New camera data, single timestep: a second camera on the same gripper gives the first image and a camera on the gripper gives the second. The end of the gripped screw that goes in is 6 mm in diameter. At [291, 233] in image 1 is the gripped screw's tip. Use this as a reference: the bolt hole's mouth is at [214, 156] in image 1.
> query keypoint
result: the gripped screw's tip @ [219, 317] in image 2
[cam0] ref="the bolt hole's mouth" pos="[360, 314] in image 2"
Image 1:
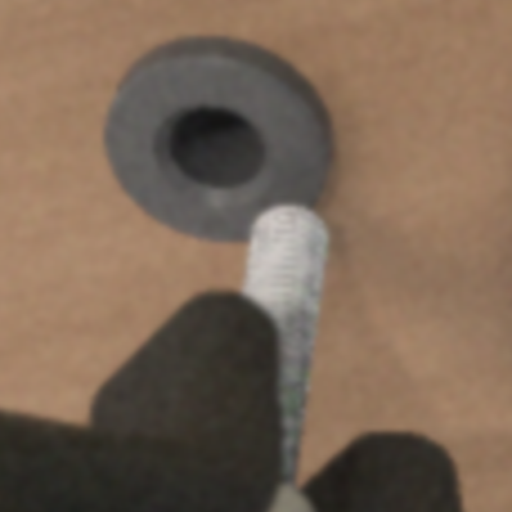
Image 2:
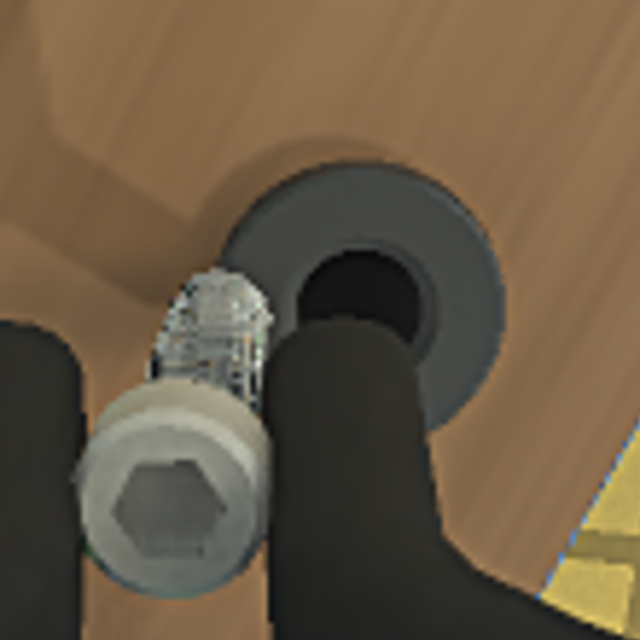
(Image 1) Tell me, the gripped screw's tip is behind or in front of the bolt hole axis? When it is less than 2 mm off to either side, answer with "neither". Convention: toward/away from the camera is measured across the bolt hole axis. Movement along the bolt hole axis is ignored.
behind
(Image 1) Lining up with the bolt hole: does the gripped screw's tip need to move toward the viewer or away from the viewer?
toward
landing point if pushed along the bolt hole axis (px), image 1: [293, 223]
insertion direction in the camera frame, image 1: [0.17, -0.66, 0.73]
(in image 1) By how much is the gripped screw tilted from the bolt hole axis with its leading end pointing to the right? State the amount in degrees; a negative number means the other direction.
-4
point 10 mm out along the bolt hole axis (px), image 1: [187, 237]
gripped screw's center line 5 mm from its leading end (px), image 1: [284, 277]
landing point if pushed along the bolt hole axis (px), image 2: [218, 312]
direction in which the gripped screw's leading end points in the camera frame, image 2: [0.08, -0.26, 0.96]
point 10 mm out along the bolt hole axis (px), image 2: [373, 361]
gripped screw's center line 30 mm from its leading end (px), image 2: [176, 480]
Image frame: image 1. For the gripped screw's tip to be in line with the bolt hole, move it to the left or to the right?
left
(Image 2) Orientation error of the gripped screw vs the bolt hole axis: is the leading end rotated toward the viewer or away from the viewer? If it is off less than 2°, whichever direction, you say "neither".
neither
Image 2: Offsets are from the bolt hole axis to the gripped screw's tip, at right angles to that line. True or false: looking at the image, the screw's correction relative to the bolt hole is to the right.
True
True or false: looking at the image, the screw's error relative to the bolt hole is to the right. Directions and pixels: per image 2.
False
